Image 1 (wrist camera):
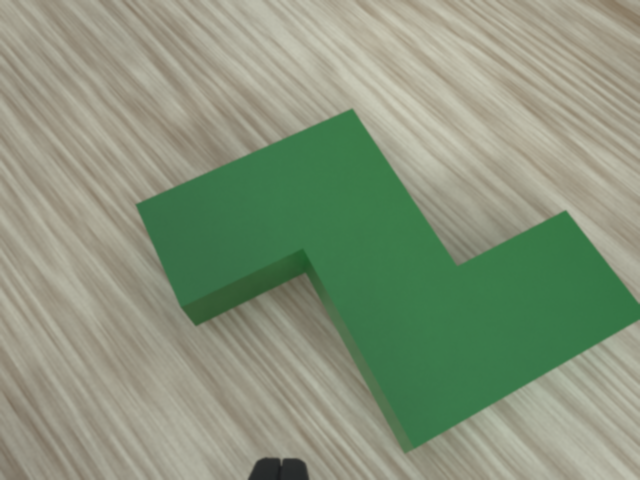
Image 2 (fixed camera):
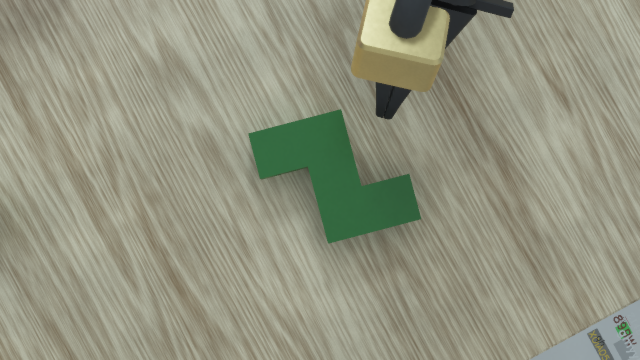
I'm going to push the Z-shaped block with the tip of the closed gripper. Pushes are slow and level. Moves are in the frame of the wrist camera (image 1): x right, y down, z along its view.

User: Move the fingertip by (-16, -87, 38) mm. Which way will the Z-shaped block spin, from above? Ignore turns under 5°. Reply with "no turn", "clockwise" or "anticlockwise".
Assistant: clockwise

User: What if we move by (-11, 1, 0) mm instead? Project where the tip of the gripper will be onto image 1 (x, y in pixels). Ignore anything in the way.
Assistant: (228, 470)
